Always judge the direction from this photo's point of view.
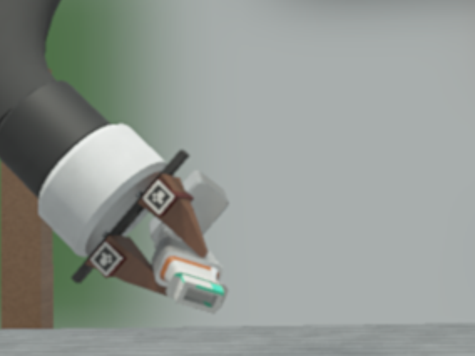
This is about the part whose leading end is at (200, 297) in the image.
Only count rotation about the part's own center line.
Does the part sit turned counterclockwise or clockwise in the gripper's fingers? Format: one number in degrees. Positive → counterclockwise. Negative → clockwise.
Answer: 18
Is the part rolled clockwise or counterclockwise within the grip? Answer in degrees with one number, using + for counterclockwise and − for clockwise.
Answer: 18
